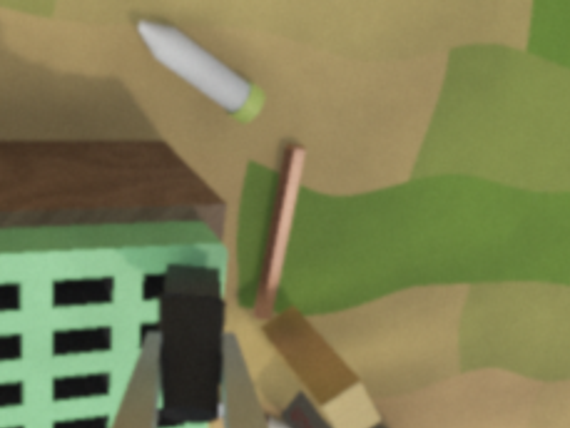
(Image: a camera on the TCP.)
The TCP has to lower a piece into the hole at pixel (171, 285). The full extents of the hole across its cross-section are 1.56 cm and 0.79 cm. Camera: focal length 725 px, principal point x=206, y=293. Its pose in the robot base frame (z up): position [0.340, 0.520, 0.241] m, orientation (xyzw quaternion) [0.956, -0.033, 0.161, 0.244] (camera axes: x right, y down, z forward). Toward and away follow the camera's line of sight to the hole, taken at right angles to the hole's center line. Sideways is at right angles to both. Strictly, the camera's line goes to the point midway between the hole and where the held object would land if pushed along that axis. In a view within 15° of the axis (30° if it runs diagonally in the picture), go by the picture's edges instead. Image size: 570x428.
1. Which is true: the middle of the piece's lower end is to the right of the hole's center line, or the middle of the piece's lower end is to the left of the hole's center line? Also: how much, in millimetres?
Right, 6.1 mm
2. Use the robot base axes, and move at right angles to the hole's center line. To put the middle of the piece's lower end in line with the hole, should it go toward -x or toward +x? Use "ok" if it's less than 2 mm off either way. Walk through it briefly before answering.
Move to the right ≈ -6.1 mm, along [0.87, 0.49, 0.00]
Move away from the viewer ≈ 0.9 mm, along [0.49, -0.87, 0.00]
x: -6.1 × 0.87 + 0.9 × 0.49 = -4.9 mm
Final answer: -x
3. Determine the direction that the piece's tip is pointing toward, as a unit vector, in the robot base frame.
[0.31, -0.04, -0.95]
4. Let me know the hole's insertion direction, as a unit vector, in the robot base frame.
[0.00, 0.00, -1.00]
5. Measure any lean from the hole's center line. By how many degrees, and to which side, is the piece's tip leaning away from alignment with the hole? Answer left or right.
15 degrees, right
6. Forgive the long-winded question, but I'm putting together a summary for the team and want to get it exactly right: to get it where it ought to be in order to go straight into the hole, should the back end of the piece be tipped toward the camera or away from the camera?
Away
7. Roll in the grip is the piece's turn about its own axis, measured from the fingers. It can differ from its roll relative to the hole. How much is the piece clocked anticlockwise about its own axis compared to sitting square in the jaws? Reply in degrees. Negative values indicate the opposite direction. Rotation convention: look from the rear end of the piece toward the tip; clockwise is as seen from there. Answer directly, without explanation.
-5
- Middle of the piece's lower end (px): x=192, y=275
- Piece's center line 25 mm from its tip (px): x=191, y=321
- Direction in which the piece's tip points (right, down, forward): [-0.01, -0.44, 0.90]
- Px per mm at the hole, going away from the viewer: 3.2
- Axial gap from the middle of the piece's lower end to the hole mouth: 2.9 mm
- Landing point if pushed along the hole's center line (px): x=188, y=270
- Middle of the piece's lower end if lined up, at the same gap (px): x=174, y=290
